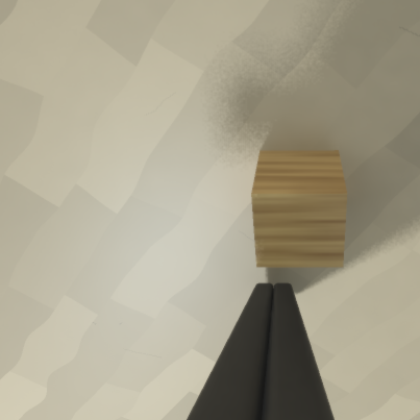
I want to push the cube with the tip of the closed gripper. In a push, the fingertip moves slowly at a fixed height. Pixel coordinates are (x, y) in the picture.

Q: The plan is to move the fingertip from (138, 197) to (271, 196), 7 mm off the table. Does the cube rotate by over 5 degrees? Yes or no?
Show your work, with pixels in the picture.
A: In the picture, it goes mostly right.
The center of mass is at (299, 206). Projected to the push's height, it's at (299, 196).
The push's line passes through the center of mass.
Pushing right, through the center of mass, slides it with almost no turn.
Answer: No
